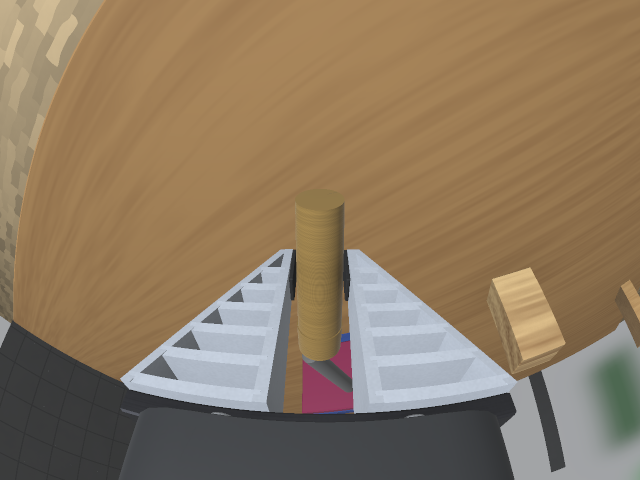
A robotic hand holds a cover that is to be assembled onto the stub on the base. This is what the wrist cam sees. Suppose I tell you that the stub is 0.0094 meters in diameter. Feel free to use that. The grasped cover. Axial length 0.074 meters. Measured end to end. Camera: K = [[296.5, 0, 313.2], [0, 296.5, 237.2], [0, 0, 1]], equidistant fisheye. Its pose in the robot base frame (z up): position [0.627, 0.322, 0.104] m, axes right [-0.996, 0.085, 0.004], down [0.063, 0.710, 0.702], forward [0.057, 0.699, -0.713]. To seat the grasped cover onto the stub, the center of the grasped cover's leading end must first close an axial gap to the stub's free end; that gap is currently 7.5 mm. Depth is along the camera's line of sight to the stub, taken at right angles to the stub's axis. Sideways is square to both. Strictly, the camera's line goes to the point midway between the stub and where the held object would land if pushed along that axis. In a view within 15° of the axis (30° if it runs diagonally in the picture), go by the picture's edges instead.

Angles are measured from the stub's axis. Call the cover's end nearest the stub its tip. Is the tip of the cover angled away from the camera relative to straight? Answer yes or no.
yes
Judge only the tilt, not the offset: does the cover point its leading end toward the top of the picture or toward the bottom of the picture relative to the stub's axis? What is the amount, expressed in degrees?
Down, 25°
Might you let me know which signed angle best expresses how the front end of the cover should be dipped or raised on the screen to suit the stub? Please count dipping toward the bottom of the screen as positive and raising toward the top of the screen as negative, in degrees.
-25°
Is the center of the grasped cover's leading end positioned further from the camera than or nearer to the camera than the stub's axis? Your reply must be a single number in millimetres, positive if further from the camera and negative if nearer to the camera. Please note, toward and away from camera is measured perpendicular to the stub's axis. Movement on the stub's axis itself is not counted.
-5
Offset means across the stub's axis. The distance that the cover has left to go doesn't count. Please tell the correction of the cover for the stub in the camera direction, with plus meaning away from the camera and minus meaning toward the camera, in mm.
+5 mm
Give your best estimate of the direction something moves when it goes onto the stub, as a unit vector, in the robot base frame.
[-0.32, 0.95, 0.00]
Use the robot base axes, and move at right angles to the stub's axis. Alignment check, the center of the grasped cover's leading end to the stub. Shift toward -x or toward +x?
+x
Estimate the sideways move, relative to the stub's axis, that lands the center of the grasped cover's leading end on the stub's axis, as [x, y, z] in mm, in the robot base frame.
[8.1, 2.8, 0.5]
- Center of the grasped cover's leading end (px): [319, 344]
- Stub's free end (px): [309, 353]
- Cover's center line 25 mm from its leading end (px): [319, 308]
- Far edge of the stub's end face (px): [305, 349]
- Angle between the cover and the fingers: 90°
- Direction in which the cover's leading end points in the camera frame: [0.01, 0.84, 0.55]
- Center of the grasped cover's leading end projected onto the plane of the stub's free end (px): [325, 349]
